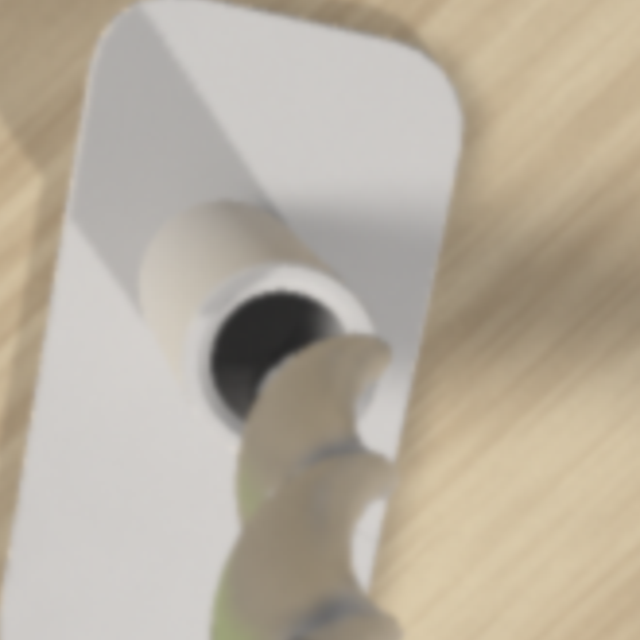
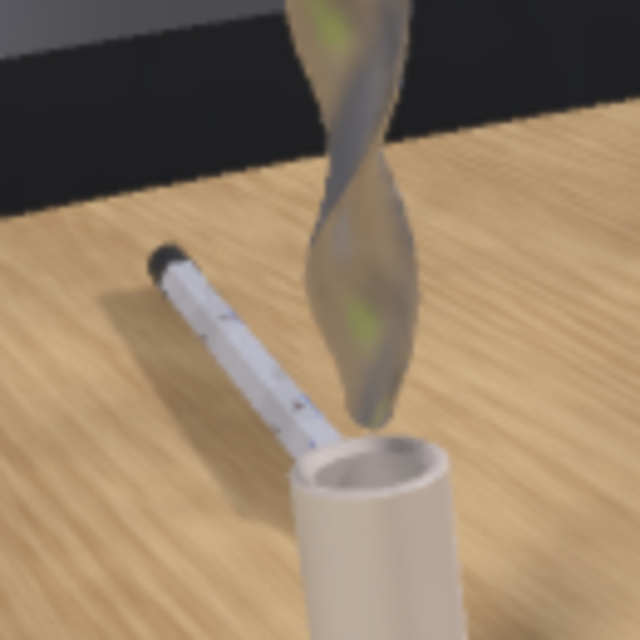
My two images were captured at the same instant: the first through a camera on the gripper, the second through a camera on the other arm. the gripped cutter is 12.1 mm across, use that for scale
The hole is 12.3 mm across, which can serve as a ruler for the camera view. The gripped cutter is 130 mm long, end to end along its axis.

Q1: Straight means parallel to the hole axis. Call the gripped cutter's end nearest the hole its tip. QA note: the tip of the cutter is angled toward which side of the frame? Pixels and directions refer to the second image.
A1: Left
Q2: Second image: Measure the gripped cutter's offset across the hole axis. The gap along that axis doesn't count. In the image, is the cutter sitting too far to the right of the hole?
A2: Yes
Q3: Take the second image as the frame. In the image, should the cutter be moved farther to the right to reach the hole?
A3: No
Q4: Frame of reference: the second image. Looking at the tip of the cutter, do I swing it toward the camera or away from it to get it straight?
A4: Toward
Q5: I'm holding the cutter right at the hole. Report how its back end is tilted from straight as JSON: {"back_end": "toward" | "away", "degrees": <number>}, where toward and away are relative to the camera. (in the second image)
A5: {"back_end": "toward", "degrees": 11}
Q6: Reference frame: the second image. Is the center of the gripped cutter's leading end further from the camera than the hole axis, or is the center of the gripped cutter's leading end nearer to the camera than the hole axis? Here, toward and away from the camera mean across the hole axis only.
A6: Further
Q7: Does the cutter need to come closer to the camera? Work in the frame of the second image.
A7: Yes.
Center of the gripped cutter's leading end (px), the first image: (324,375)
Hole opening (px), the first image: (283,364)
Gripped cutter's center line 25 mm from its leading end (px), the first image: (318,472)
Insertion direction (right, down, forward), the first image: [-0.23, -0.32, 0.92]
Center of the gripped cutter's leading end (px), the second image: (369,400)
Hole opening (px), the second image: (368,463)
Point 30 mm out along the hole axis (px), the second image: (342,190)
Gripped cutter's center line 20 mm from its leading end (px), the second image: (358,232)
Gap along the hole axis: 6.2 mm
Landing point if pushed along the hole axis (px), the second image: (374,454)
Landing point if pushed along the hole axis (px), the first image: (313,362)
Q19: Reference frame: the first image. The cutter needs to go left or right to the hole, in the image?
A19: Left
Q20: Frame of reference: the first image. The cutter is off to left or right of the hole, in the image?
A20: Right
